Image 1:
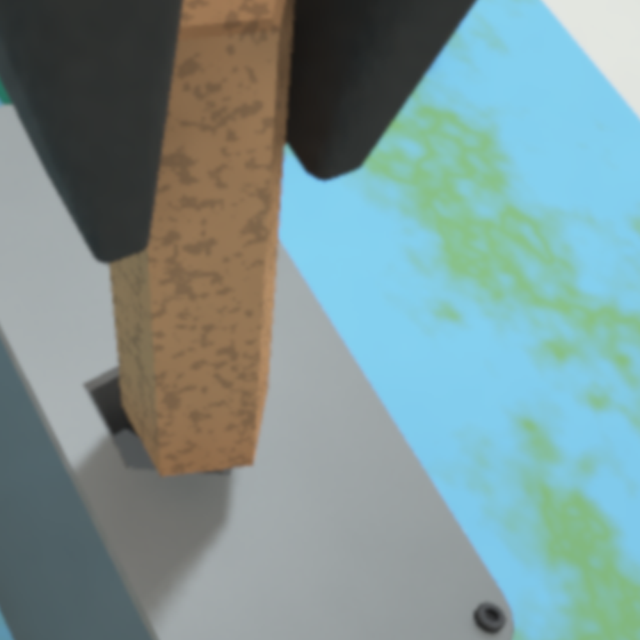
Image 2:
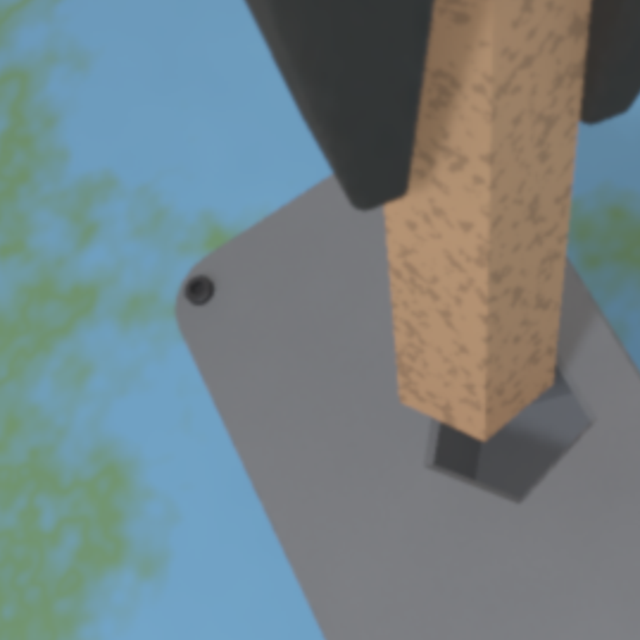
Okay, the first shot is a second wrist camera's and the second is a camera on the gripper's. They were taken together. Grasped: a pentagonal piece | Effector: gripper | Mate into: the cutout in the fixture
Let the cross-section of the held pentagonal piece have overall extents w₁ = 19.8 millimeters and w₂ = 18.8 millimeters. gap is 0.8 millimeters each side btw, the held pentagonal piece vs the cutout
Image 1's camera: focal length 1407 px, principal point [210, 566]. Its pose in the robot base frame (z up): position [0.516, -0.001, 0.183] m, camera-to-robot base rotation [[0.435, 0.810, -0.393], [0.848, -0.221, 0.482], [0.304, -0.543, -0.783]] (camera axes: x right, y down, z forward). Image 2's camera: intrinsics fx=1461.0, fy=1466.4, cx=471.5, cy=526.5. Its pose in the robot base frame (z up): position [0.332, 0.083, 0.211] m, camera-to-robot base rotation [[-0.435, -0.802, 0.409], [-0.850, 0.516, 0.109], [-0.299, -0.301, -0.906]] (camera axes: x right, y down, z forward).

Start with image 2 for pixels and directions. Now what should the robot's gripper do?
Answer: Tilt the pentagonal piece's upper end 17° left and 8° down in the image, pivoting on its bottom. Move the pentagonal piece 3 mm right and 4 mm down in the image. Then slide it straight in.
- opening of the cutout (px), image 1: [169, 413]
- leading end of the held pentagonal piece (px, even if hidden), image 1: [198, 420]
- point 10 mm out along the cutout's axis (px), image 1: [190, 365]
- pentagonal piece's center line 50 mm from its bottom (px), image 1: [196, 156]
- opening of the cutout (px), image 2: [504, 416]
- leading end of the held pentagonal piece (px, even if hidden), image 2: [473, 374]
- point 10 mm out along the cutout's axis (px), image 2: [482, 386]
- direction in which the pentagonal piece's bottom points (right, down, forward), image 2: [0.00, 0.45, 0.89]
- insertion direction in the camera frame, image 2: [0.30, 0.30, 0.91]
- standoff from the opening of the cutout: 5 mm
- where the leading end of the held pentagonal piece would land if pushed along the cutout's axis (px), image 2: [483, 388]
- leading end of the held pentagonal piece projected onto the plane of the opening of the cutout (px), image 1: [188, 441]
